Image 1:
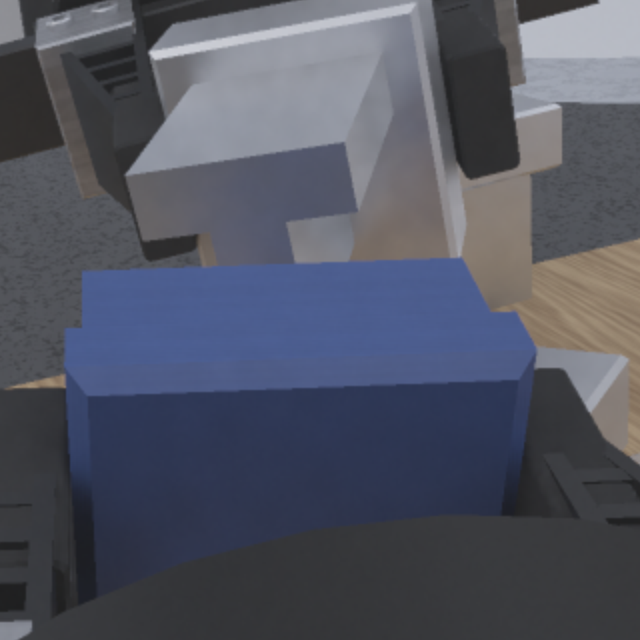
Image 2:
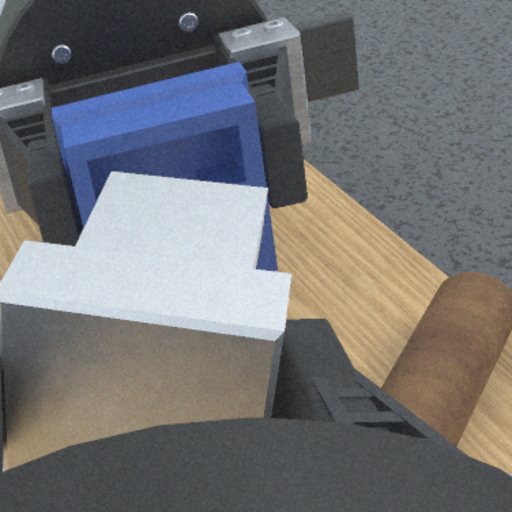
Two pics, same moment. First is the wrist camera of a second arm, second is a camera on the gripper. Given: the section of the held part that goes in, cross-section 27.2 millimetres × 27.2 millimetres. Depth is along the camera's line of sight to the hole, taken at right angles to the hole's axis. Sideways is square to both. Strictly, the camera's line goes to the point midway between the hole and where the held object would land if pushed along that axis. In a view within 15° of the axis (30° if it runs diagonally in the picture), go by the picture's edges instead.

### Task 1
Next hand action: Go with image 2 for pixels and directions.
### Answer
Tilt the held part's rear end 17° right, pivoting on its tip. Turn it 13° counterclockwise, as seen from its rear end. Shift the held part 6.1 mm away from the camera. Then guide it straight in.
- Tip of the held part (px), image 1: (255,263)
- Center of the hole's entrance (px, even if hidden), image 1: (267,425)
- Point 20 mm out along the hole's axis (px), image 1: (249,337)
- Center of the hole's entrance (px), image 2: (174,211)
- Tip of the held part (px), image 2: (182,247)
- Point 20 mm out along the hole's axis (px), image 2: (189,254)
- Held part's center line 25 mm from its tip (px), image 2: (159,323)
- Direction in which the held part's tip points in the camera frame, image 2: [0.27, -0.55, 0.79]
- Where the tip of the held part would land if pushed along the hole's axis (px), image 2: (162,187)
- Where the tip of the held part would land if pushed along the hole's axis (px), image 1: (283,377)
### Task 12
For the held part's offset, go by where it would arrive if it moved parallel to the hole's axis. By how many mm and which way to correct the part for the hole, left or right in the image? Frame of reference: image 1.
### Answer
2.7 mm left
